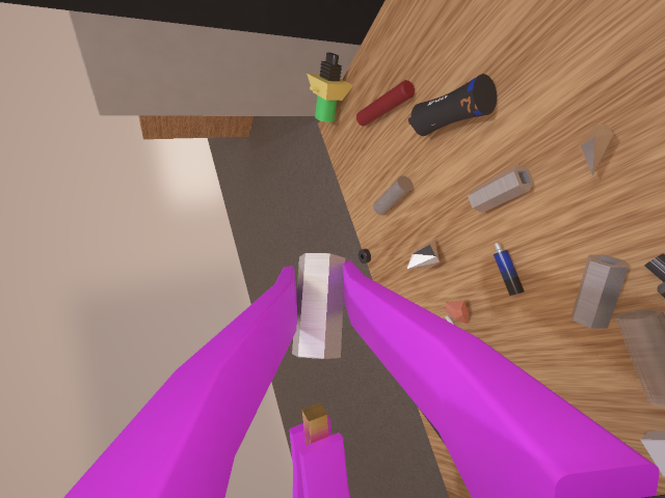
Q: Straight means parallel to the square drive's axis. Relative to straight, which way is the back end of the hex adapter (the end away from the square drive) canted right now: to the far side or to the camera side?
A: Far side
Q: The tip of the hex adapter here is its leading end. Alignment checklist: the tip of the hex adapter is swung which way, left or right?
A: left
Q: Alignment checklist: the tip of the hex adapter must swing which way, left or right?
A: right
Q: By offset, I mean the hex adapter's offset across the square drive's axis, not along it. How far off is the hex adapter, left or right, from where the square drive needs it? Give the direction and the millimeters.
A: 2.9 mm right
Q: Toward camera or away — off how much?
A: 7.7 mm toward the camera.
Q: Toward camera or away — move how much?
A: 7.7 mm away from the camera.
